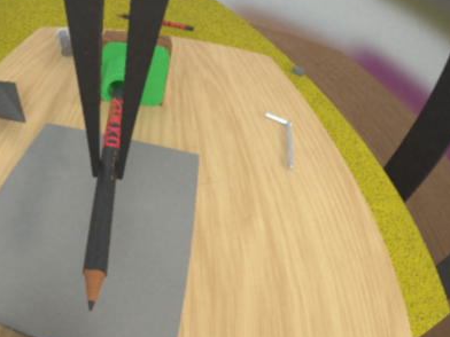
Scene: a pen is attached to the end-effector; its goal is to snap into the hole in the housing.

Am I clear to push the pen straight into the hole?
Yes. It's lined up and straight, so slide it straight in.
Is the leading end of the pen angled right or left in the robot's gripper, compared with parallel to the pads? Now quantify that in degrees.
right, 0.2°
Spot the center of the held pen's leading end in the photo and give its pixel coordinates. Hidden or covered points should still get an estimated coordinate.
(118, 92)
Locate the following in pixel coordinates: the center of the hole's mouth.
(119, 90)
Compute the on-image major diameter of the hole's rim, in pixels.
24 px
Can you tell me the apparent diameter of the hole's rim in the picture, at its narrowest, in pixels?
21 px
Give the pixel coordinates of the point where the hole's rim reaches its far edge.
(118, 100)
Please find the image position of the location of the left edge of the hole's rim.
(107, 89)
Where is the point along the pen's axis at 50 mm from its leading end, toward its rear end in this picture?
(112, 137)
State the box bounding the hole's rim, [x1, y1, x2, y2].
[107, 80, 131, 100]
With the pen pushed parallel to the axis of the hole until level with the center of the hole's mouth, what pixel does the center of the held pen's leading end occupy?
(118, 91)
